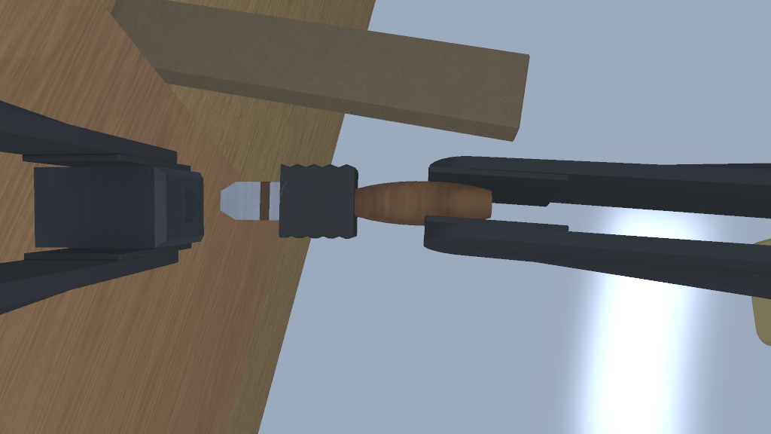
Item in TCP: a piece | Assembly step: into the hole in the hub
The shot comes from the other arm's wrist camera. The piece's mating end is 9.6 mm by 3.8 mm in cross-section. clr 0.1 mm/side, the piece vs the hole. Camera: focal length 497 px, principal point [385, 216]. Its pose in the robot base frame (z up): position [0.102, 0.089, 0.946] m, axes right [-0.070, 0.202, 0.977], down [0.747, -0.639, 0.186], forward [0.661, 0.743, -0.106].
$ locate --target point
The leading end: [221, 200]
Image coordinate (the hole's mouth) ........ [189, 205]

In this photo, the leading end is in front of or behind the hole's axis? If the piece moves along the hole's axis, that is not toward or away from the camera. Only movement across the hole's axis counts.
In front

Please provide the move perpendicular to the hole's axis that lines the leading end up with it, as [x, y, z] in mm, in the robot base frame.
[2.5, 1.1, 0.2]

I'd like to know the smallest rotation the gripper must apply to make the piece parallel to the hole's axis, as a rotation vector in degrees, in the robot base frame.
[1, -2, 0]

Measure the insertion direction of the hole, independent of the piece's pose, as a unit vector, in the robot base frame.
[0.14, -0.12, -0.98]

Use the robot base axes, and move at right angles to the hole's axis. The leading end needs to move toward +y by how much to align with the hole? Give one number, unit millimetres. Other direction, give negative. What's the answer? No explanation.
+1.1

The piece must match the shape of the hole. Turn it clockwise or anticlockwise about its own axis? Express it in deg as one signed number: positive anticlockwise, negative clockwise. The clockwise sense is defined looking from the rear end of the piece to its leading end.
+4

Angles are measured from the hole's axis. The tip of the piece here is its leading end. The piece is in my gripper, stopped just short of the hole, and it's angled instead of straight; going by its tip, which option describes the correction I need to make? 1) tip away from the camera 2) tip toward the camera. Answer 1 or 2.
1

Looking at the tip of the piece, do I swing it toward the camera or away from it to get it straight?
Away

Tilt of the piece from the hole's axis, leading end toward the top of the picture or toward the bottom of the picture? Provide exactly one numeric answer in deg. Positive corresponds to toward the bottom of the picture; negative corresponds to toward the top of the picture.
-1

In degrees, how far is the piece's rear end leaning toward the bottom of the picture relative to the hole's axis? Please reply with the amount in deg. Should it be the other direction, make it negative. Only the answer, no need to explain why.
+1

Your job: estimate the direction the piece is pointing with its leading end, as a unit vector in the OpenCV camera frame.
[-1.00, -0.01, 0.07]

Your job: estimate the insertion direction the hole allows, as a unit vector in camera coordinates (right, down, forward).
[-0.99, 0.00, 0.10]

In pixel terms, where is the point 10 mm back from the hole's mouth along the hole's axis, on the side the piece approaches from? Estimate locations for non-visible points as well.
[226, 205]

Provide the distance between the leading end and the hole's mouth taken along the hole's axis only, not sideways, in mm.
9.8 mm

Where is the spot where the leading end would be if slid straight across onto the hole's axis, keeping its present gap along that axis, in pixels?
[226, 205]

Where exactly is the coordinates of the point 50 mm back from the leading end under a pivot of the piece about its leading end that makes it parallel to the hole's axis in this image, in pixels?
[420, 200]

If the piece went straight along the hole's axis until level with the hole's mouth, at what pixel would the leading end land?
[184, 201]

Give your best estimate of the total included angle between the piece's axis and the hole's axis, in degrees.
2°
